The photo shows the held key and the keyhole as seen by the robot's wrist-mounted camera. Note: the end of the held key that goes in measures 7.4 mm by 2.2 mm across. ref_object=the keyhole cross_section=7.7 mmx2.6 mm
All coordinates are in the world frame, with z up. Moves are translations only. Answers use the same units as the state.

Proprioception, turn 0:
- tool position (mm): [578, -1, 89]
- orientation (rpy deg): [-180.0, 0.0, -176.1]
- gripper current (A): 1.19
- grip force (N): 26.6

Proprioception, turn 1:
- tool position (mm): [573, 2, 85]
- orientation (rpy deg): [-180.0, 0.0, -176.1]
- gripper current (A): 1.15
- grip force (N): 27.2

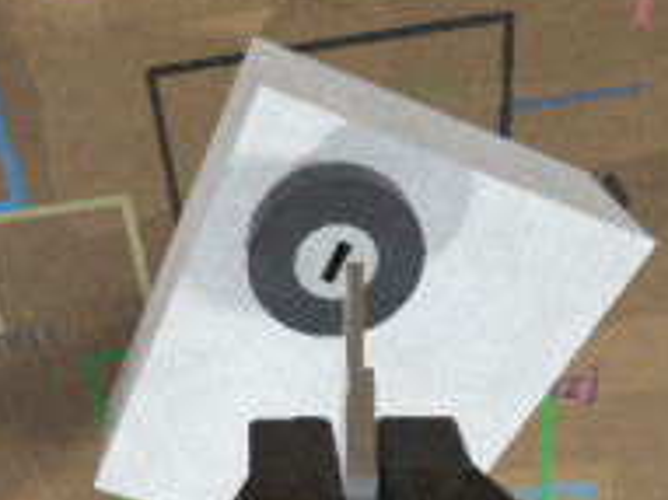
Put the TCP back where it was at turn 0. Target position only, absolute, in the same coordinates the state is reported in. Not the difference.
[578, -1, 89]
